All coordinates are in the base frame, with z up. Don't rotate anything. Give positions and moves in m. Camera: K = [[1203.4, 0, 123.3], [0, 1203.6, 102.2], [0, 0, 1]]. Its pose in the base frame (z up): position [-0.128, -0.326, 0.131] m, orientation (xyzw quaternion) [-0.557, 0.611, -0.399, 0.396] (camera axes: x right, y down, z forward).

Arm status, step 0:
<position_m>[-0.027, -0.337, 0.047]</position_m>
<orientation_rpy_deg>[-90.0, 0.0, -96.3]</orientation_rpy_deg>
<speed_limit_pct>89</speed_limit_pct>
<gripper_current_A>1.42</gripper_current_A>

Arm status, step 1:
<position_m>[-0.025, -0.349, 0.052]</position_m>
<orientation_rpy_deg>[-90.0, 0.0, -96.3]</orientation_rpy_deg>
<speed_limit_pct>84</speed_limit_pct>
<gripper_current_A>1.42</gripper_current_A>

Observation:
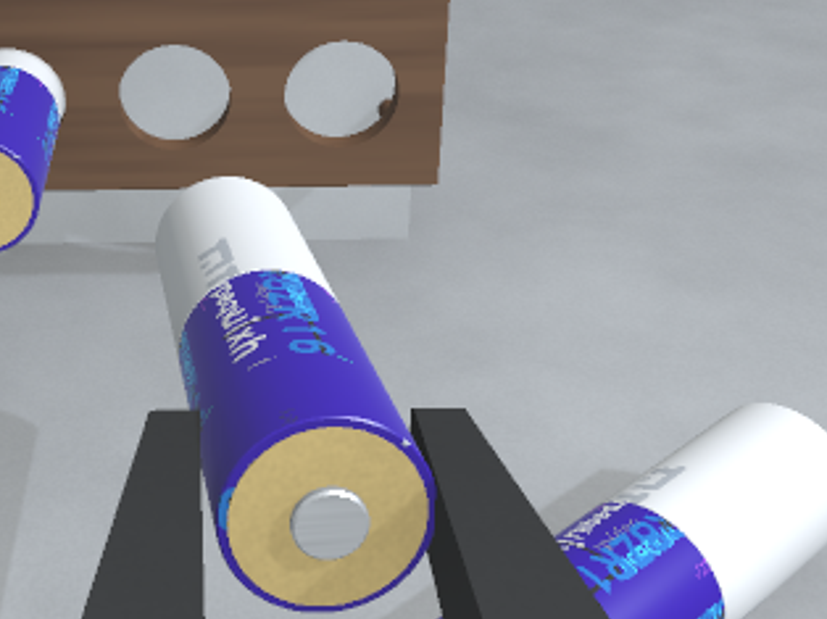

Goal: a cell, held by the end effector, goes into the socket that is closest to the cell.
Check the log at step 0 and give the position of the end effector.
[-0.027, -0.337, 0.047]
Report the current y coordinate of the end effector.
-0.349
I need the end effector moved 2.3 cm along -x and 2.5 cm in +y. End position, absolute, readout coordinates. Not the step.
[-0.048, -0.324, 0.052]
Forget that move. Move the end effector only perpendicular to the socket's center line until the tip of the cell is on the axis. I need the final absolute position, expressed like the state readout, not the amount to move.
[-0.024, -0.341, 0.053]
